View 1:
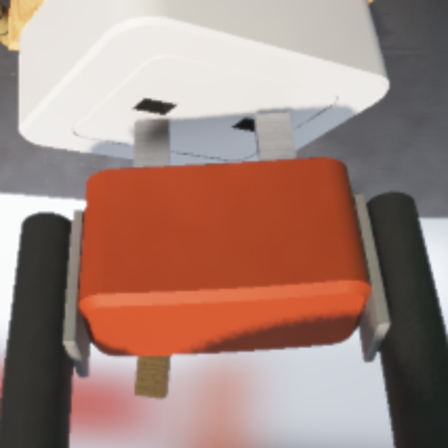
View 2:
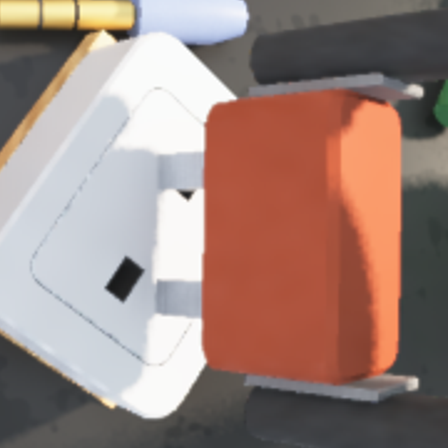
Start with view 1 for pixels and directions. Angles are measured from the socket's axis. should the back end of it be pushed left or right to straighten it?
right

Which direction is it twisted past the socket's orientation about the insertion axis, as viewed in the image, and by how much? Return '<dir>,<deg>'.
counterclockwise,34.3

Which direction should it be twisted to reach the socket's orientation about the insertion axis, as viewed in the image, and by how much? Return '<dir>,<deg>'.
clockwise,34.3

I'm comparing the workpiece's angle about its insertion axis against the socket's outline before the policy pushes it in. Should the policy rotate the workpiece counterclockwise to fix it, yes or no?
No.

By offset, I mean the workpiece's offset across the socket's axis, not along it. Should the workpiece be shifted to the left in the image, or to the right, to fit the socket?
It should be shifted to the left.

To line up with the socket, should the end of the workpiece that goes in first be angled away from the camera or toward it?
toward
